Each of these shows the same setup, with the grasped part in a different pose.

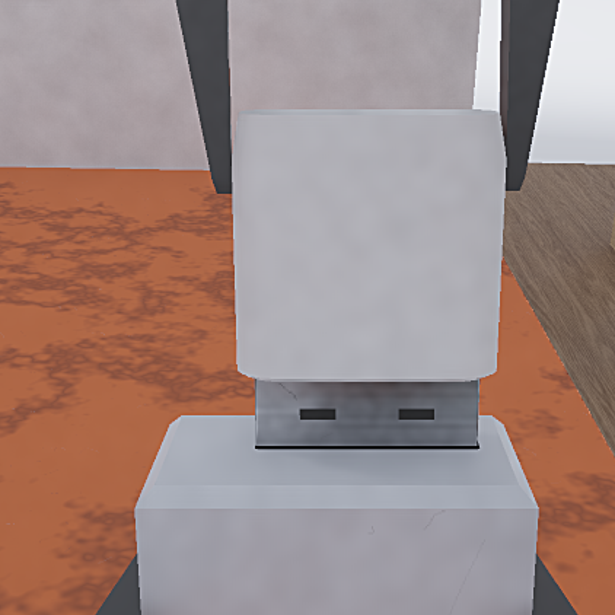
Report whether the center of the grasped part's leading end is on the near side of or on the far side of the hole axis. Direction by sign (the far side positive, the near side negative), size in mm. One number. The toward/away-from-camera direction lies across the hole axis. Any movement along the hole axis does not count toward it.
0

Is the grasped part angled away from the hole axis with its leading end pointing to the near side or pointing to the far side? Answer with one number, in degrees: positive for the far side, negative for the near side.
0

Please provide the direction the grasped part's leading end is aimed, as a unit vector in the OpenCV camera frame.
[0.00, 0.95, 0.32]

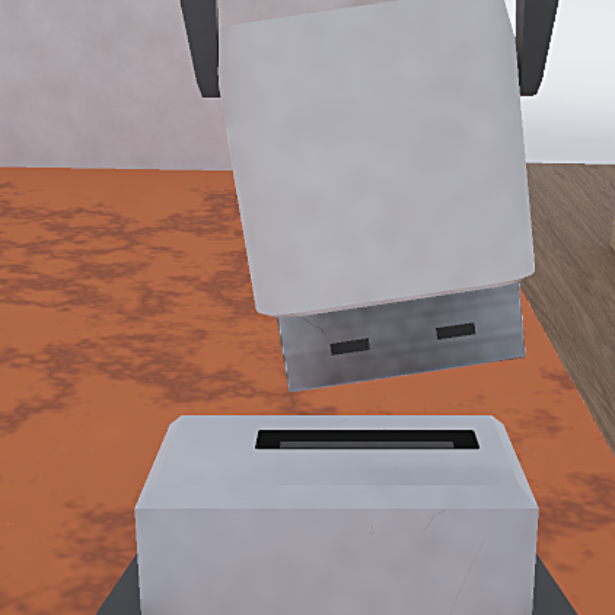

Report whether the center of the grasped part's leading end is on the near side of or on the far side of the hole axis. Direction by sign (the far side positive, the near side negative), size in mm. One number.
-9

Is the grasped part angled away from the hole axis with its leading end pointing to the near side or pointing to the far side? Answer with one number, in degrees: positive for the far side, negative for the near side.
0

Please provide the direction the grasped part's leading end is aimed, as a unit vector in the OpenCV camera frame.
[0.14, 0.94, 0.31]

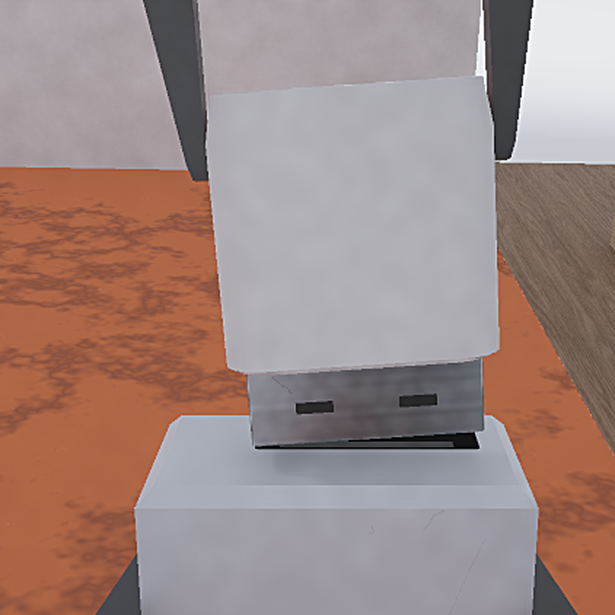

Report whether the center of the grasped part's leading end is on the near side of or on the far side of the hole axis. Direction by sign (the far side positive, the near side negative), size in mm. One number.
-7

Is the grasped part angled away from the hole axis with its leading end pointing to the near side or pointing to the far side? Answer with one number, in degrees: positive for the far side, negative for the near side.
-2

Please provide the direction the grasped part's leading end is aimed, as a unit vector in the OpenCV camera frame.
[0.07, 0.95, 0.29]

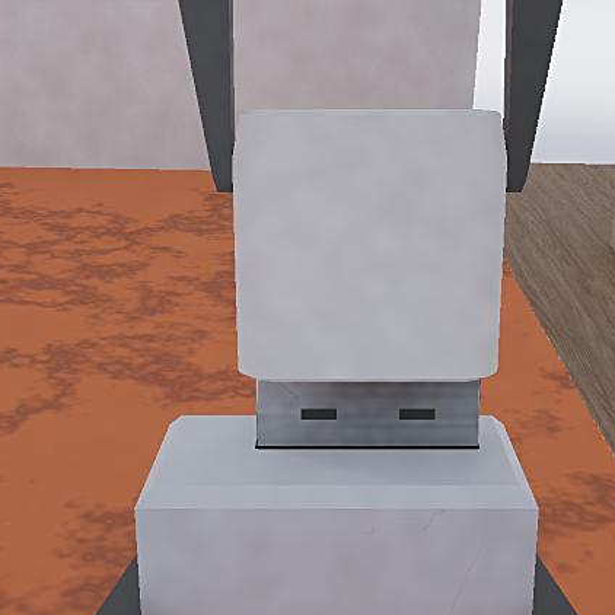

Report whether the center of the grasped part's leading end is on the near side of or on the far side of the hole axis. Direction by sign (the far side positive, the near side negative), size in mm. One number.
0

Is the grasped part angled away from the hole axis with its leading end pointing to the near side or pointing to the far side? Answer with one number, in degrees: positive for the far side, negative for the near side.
0

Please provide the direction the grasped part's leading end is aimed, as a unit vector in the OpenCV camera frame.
[0.00, 0.95, 0.33]

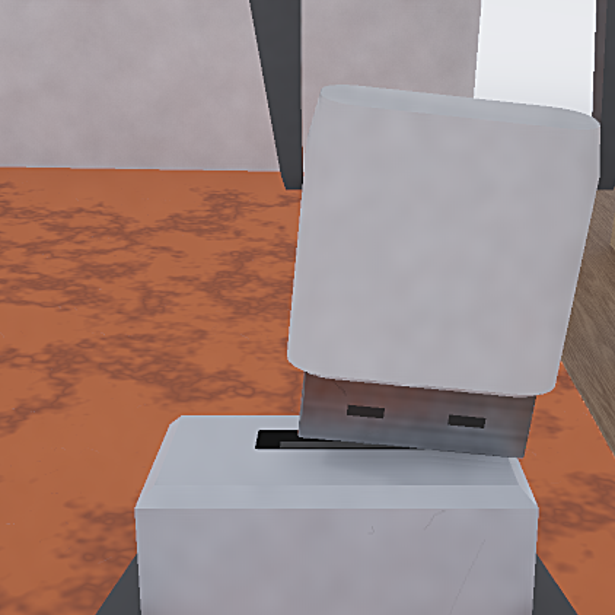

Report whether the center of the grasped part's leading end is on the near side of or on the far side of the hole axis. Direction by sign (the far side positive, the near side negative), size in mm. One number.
-4

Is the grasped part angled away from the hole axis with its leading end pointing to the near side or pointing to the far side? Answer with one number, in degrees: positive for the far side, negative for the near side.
8

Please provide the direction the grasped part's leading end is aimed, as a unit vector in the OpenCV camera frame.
[-0.10, 0.89, 0.45]

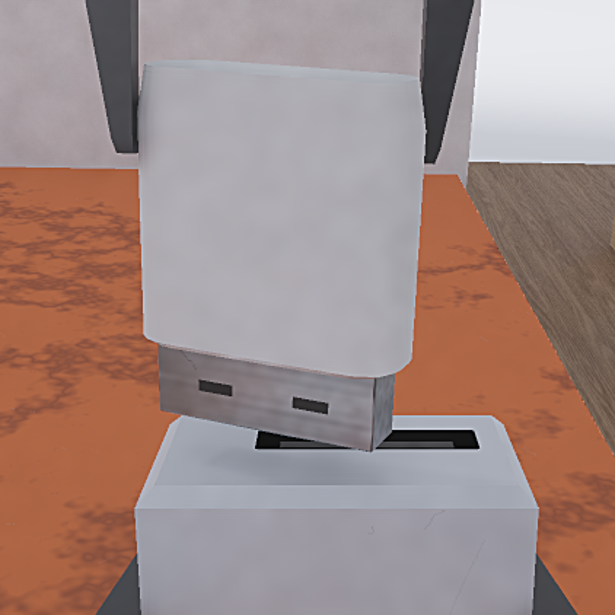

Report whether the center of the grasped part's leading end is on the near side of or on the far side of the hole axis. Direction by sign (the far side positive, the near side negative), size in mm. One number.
-9

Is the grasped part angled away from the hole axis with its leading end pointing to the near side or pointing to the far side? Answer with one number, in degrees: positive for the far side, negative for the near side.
3

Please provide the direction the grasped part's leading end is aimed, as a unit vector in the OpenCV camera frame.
[-0.03, 0.93, 0.38]

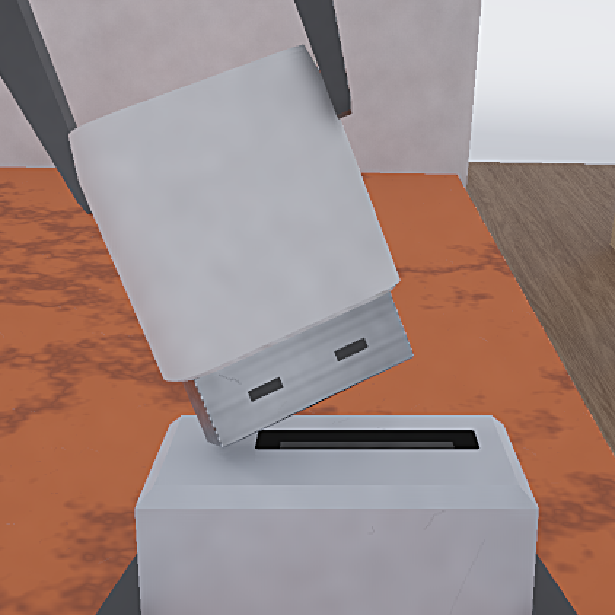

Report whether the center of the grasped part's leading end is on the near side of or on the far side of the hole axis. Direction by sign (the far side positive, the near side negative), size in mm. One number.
0

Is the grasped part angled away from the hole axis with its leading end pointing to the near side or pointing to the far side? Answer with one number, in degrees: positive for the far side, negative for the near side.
-5

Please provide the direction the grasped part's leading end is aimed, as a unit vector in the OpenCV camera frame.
[0.36, 0.90, 0.23]

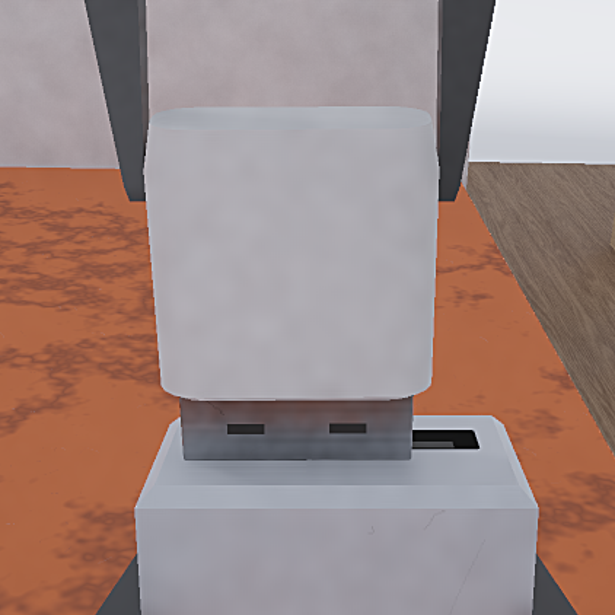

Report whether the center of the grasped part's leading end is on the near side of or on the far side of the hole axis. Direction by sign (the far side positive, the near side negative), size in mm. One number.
-5

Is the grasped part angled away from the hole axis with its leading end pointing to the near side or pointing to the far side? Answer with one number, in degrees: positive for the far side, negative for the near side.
8

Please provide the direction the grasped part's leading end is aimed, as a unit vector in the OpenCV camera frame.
[0.00, 0.89, 0.45]
